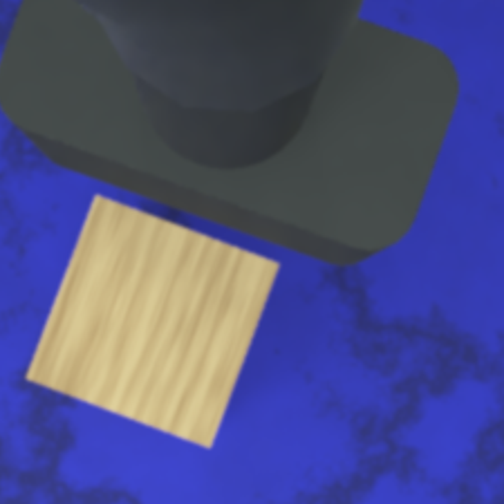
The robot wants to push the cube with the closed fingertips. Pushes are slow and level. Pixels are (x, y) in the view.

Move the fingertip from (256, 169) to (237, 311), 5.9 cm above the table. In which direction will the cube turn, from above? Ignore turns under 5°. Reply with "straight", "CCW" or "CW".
CW
